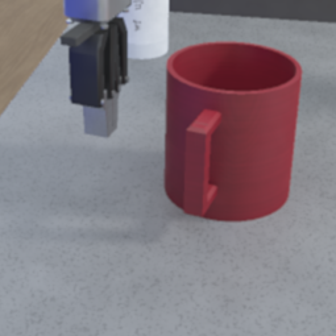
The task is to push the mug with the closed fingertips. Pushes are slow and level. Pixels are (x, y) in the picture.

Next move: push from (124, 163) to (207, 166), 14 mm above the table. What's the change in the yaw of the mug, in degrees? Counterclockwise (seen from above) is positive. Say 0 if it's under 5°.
-20
